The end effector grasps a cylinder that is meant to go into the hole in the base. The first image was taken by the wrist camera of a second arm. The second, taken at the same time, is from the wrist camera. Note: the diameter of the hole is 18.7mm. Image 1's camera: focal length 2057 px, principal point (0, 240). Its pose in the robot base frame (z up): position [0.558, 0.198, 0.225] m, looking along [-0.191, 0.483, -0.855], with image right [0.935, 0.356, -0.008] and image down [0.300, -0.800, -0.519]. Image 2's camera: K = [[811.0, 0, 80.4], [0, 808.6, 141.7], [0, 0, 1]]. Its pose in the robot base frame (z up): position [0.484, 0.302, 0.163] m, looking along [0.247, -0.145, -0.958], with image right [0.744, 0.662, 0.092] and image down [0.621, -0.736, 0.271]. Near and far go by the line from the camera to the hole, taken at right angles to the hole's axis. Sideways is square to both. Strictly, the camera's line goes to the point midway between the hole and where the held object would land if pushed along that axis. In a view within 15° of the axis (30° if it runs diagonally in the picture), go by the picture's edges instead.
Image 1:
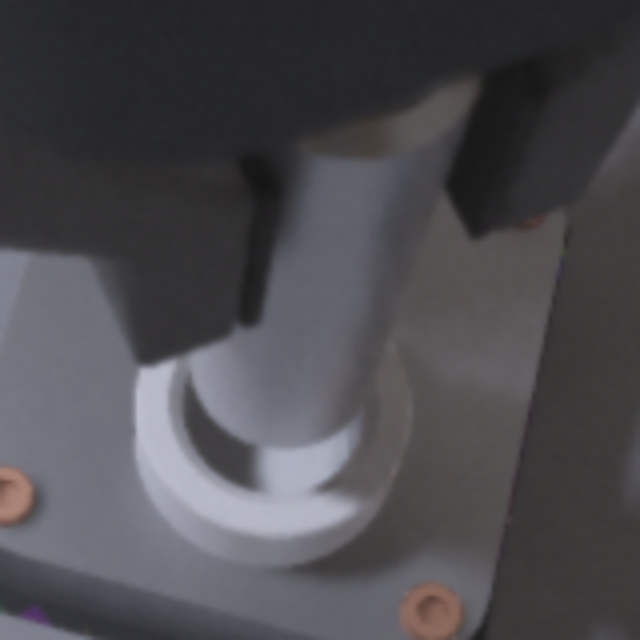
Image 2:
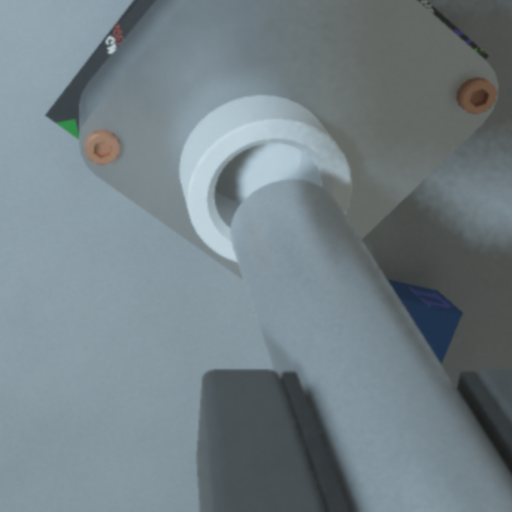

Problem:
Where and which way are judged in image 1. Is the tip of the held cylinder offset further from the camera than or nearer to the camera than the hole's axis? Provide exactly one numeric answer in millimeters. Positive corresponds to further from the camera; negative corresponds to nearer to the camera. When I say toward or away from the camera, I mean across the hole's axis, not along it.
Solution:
0

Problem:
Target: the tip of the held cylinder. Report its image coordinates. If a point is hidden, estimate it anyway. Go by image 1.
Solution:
(280, 368)

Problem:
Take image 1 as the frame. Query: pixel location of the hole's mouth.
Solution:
(273, 402)

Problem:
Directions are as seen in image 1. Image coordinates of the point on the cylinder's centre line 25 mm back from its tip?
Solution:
(301, 274)

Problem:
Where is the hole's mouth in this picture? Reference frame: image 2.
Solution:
(270, 196)

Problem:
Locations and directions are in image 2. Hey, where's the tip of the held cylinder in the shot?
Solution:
(283, 224)

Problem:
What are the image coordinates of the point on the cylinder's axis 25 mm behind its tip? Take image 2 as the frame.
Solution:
(327, 314)

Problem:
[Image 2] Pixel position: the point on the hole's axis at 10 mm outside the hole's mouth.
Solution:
(283, 224)

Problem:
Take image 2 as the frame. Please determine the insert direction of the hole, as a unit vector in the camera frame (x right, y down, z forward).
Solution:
[0.00, -0.38, 0.92]

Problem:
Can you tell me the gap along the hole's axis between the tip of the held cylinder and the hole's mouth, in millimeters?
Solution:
10

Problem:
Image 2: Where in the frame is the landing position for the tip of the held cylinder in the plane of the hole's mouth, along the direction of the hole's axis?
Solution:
(270, 195)

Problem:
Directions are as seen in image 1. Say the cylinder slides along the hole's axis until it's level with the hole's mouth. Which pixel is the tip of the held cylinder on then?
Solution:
(273, 401)
